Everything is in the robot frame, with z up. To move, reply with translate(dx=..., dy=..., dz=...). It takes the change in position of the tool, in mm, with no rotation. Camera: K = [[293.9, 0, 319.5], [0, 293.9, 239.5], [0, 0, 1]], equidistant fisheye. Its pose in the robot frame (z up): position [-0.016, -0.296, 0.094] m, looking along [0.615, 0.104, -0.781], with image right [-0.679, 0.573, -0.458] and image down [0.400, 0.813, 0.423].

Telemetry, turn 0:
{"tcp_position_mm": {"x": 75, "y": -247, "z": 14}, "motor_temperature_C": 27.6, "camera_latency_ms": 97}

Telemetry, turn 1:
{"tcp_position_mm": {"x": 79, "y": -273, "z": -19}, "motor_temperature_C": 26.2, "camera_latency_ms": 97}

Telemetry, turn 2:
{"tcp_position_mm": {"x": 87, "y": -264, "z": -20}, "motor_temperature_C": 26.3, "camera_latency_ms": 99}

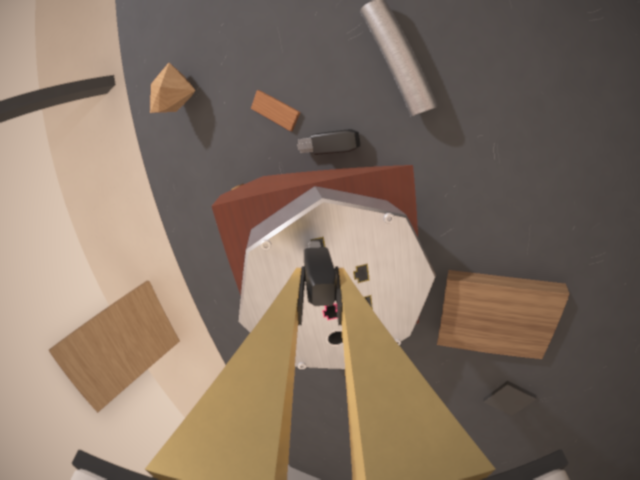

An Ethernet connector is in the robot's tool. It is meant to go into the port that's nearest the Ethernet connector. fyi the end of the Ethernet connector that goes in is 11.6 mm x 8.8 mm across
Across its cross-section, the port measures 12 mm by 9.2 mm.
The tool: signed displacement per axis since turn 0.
{"x": 12, "y": -17, "z": -34}

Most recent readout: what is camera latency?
99 ms

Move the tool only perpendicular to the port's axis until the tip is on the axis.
translate(dx=-2, dy=1, dz=-2)
